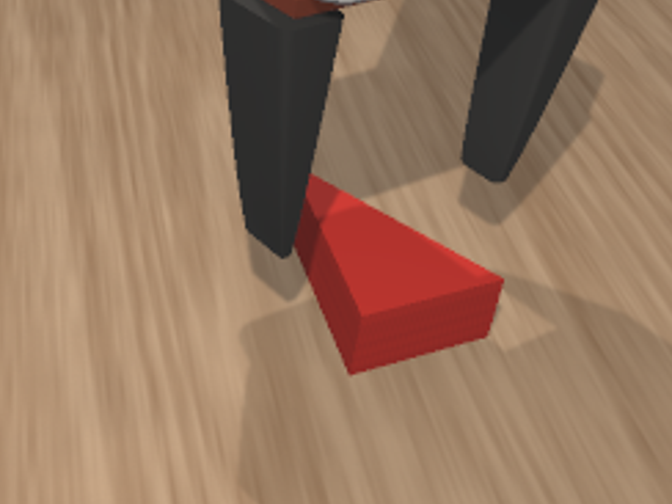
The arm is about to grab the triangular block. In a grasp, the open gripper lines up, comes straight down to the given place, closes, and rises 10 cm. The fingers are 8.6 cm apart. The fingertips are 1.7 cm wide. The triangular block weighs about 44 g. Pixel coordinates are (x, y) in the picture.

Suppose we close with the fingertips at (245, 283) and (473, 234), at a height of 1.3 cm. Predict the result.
It's held firmly, and lifts cleanly.
